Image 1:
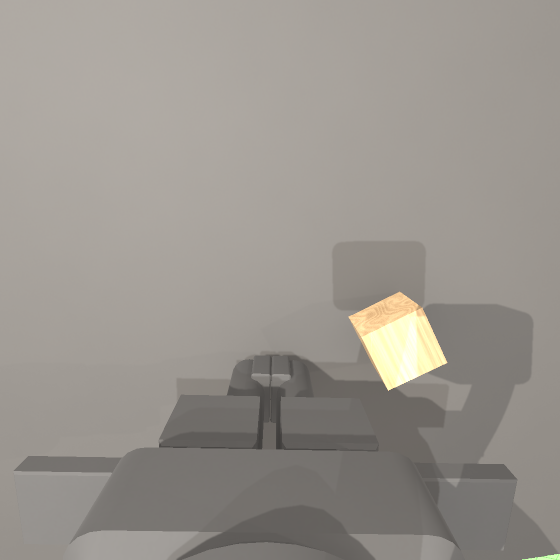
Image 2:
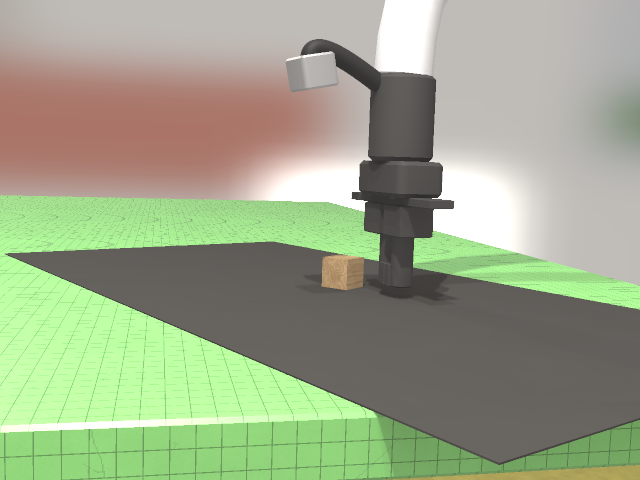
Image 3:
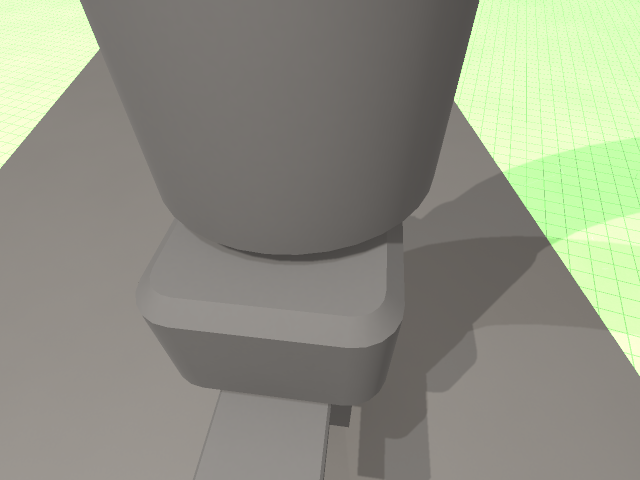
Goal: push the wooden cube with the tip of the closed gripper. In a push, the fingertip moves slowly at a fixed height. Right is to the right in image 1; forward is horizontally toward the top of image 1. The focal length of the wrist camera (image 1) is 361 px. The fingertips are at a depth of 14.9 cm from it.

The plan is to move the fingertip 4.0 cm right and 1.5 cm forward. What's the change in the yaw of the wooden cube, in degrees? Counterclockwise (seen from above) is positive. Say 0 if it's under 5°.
0

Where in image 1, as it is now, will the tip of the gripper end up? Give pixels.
(370, 342)

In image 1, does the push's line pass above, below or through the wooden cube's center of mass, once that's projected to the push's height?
Through it
